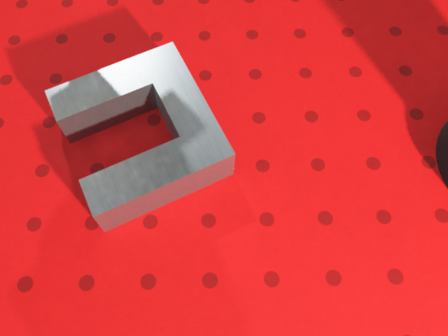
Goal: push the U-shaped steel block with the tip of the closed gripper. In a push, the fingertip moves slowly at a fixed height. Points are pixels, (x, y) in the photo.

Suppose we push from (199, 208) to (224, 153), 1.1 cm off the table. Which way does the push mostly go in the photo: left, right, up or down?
up

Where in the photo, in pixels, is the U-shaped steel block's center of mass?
(148, 129)

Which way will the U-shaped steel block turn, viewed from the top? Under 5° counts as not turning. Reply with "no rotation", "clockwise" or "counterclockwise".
counterclockwise
